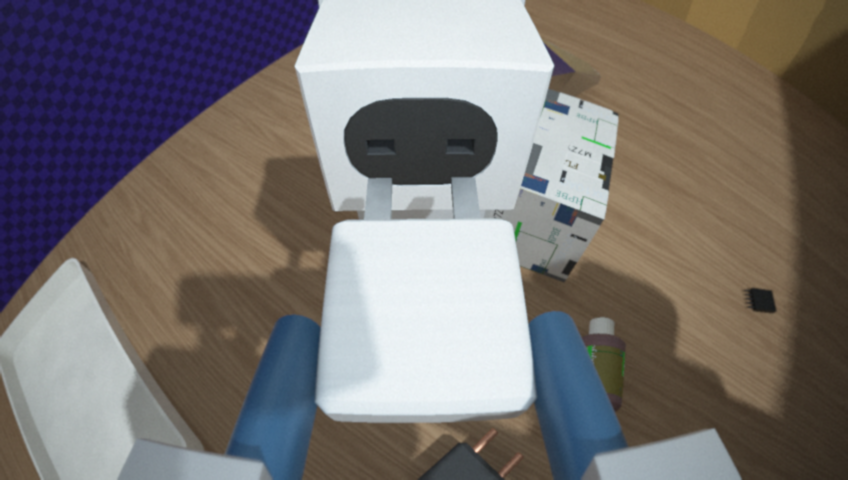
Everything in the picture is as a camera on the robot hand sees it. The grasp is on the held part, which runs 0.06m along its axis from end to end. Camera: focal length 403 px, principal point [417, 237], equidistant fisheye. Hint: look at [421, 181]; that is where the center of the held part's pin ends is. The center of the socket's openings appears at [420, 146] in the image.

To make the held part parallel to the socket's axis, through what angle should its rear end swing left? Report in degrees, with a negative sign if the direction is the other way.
0

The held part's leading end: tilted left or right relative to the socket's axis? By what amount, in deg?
0 degrees

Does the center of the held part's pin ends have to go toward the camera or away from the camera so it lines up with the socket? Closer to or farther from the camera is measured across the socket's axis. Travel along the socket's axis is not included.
toward

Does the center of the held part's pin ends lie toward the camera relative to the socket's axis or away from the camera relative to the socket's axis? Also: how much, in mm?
away, 3.9 mm
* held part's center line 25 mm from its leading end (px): [423, 262]
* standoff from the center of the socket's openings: 9.3 mm
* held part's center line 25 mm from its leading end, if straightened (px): [423, 263]
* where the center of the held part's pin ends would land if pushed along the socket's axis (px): [421, 156]
